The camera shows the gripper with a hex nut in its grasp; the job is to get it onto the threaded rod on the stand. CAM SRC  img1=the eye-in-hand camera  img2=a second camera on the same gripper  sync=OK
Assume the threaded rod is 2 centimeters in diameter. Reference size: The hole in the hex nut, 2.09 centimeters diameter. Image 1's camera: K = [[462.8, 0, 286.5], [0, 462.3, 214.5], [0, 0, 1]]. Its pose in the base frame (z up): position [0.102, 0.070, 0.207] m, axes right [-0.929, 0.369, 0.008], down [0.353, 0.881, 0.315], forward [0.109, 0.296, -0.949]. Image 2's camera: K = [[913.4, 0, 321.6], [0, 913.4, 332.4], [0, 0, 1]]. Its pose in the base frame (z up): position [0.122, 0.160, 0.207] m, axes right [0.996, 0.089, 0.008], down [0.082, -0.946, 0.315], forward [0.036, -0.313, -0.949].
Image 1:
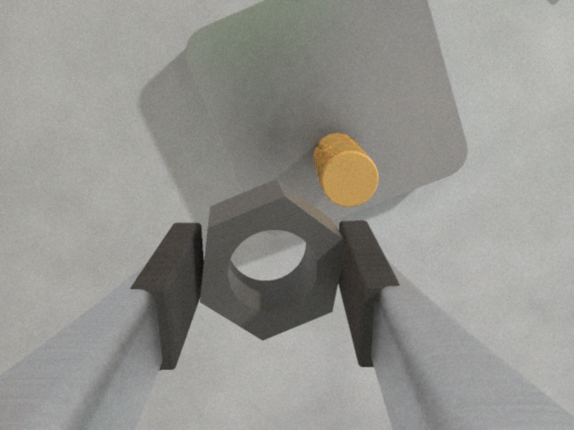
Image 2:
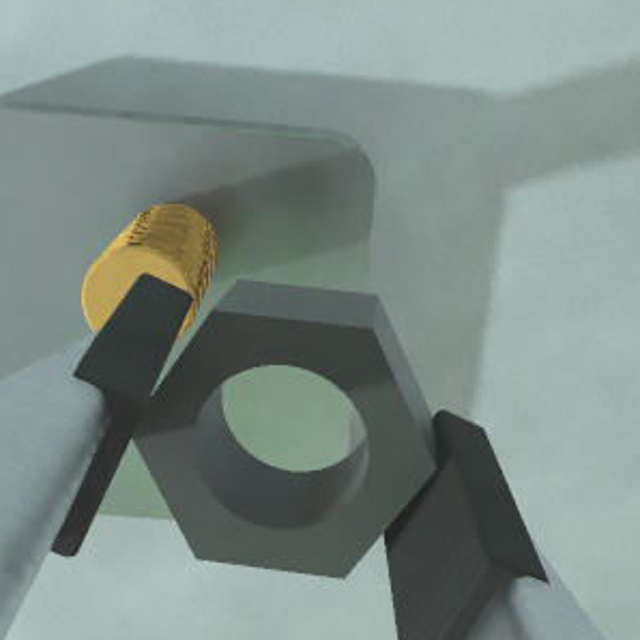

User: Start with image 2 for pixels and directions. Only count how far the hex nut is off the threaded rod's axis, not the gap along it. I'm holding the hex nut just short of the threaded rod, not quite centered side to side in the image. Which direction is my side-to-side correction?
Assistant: Leftward.
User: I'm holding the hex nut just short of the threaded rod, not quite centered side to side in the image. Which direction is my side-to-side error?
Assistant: Rightward.
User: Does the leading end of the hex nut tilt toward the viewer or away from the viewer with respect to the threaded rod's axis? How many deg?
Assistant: Away, 0.6°
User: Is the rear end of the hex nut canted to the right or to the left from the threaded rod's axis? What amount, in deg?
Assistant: Left, 6.4°
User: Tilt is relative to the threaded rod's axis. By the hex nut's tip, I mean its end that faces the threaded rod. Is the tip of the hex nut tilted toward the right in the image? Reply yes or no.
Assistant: yes
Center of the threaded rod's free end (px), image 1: [350, 180]
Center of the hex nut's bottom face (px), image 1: [267, 245]
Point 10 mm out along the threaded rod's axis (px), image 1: [354, 187]
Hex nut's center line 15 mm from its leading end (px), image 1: [272, 268]
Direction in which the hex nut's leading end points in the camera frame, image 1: [-0.12, -0.31, 0.94]
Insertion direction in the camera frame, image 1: [-0.01, -0.32, 0.95]
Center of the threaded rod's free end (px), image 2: [137, 302]
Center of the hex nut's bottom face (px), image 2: [297, 400]
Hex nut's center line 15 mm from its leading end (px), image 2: [282, 442]
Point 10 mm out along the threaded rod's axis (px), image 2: [125, 319]
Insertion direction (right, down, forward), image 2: [-0.01, -0.32, 0.95]
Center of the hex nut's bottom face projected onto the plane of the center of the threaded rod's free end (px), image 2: [301, 323]
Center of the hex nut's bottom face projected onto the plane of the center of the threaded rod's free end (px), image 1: [270, 206]
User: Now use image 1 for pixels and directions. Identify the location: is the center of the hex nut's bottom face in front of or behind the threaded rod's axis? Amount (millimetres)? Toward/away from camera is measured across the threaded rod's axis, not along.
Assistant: Behind, 3.4 mm
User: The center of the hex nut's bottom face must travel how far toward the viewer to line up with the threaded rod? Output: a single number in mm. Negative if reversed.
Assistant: 3.4
